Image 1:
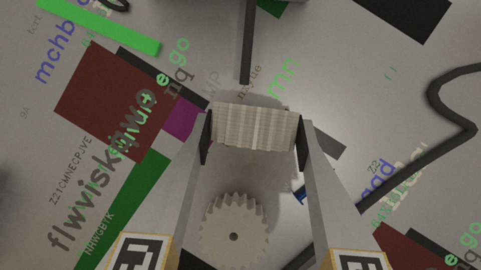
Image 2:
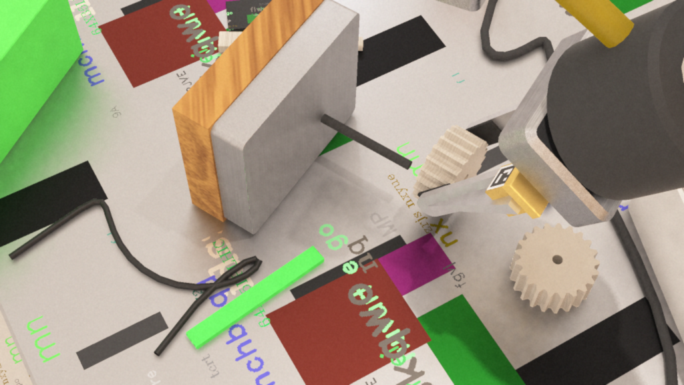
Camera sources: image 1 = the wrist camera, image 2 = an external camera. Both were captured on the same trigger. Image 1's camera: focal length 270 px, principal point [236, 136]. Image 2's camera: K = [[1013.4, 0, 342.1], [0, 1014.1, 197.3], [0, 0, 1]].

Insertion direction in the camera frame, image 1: [0.09, -0.99, -0.10]
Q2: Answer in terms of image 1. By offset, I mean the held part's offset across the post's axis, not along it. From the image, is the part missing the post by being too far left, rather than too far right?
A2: No
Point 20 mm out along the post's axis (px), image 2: [440, 182]
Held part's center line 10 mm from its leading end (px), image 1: [253, 125]
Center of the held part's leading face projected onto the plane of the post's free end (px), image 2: [417, 151]
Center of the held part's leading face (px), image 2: [435, 161]
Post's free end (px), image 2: [409, 165]
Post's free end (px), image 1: [244, 84]
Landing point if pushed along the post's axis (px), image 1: [258, 85]
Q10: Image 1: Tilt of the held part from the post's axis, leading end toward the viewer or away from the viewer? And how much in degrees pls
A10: 0°
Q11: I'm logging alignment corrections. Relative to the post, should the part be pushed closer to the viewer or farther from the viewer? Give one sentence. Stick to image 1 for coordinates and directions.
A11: It should be pushed farther from the viewer.
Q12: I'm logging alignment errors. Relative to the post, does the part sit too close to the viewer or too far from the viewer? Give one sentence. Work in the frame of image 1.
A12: It sits too close to the viewer.
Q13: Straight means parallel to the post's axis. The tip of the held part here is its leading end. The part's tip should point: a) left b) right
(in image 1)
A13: a
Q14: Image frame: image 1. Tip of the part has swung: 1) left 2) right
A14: 2
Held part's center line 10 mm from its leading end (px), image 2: [451, 170]
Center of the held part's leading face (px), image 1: [256, 107]
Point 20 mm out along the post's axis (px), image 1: [240, 121]
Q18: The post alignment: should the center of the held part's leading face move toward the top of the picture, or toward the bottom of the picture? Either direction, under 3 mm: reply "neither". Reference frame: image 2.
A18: Down
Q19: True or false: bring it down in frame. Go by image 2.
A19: True
